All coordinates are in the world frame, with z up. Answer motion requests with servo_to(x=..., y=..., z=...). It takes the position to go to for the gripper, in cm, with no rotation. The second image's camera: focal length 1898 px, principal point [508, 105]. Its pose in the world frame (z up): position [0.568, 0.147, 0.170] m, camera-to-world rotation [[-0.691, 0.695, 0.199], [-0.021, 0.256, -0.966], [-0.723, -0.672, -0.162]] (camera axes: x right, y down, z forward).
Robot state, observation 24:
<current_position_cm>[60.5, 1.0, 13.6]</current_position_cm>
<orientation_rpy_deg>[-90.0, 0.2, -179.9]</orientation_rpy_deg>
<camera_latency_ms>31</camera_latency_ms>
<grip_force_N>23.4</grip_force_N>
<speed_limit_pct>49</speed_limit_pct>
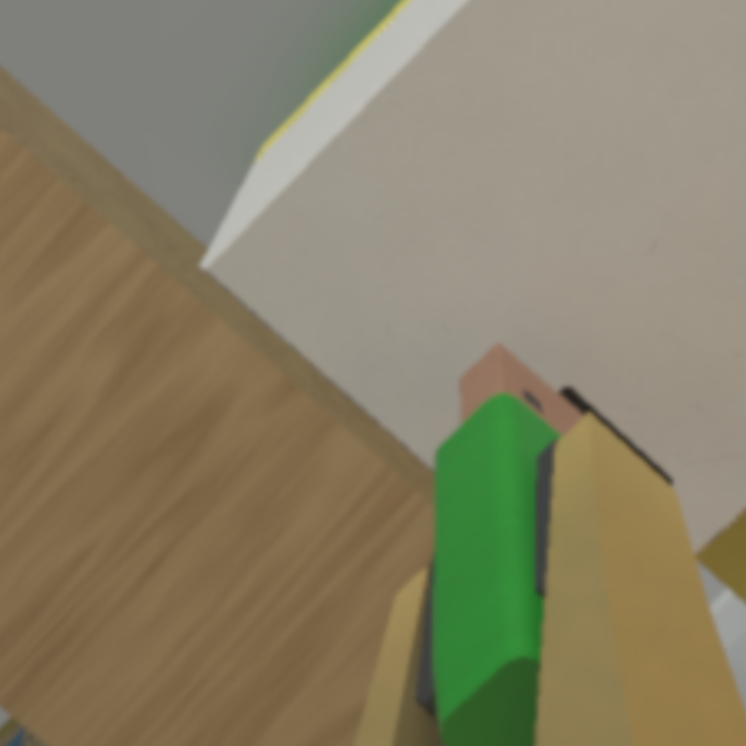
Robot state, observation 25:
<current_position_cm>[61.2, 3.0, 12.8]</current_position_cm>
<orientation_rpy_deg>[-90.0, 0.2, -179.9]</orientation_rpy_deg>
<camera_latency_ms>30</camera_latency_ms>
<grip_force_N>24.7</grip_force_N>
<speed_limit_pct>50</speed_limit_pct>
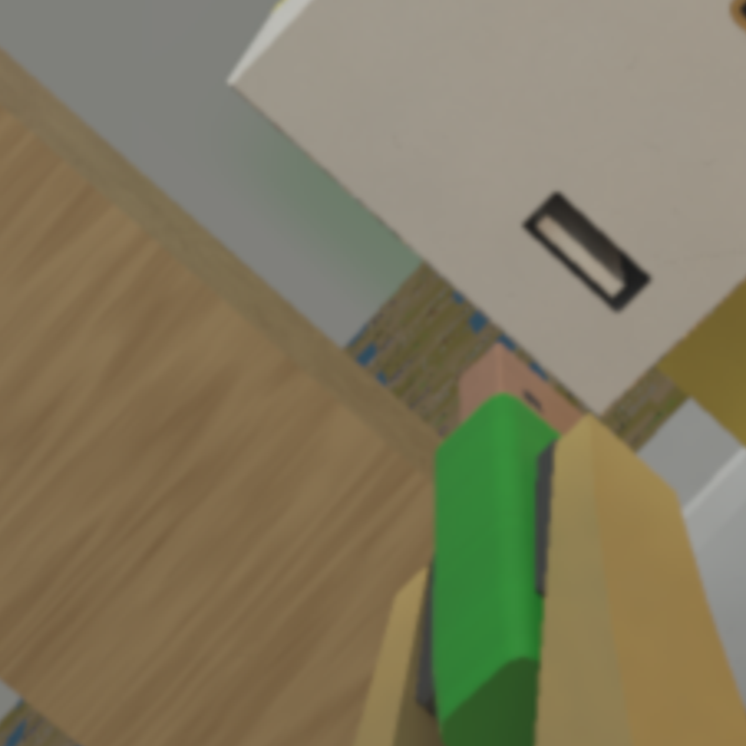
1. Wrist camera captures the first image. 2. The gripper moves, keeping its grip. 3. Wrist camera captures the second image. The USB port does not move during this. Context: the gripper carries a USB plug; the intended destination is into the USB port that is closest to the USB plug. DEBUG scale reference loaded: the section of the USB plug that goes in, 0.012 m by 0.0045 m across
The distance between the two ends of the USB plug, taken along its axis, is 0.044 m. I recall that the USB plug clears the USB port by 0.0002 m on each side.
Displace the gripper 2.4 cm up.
servo_to(x=61.2, y=3.0, z=15.2)
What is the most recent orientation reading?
[-90.0, 0.2, -179.9]
